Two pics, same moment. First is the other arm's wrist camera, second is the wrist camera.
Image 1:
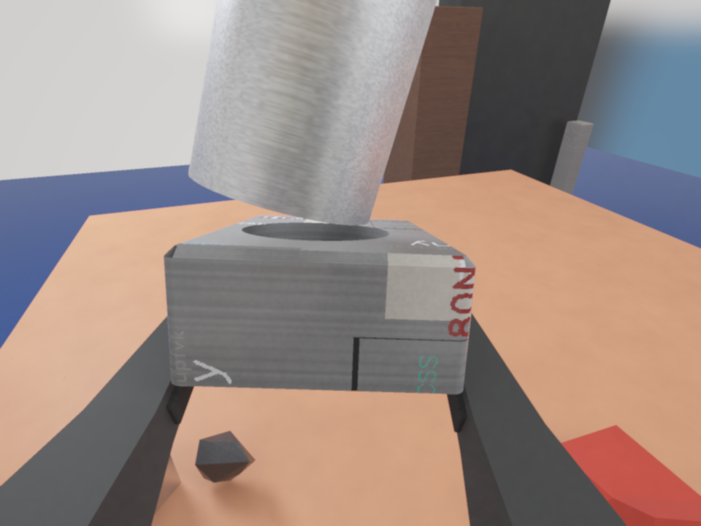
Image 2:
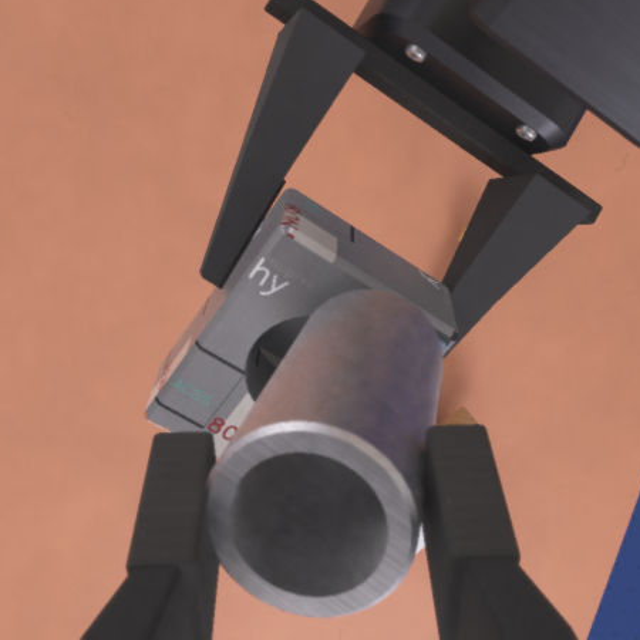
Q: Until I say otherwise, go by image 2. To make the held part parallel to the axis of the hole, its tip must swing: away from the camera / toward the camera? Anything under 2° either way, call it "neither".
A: toward

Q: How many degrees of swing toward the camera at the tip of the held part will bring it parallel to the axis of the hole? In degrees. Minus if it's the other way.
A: 12

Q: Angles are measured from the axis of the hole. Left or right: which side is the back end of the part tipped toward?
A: Left

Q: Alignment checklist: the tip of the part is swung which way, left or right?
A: right

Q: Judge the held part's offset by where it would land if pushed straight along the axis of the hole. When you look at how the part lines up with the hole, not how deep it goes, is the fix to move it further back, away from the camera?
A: Yes

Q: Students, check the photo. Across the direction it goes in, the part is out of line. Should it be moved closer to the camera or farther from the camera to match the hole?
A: Farther

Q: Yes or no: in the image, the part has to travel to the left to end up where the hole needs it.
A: Yes

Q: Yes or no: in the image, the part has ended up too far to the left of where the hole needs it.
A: No
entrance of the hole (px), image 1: (316, 230)
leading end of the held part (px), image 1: (284, 195)
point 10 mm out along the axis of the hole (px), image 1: (317, 186)
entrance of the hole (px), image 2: (314, 375)
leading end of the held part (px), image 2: (369, 359)
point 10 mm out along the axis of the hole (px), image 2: (312, 400)
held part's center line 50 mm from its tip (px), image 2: (332, 459)
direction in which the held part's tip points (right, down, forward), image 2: [0.18, -0.28, 0.94]
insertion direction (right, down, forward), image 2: [0.03, -0.48, 0.88]
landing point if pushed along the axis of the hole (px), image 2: (368, 341)
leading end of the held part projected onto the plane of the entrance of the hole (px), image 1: (284, 238)

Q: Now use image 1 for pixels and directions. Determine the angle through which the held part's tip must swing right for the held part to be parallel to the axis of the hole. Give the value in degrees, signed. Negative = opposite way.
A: 13
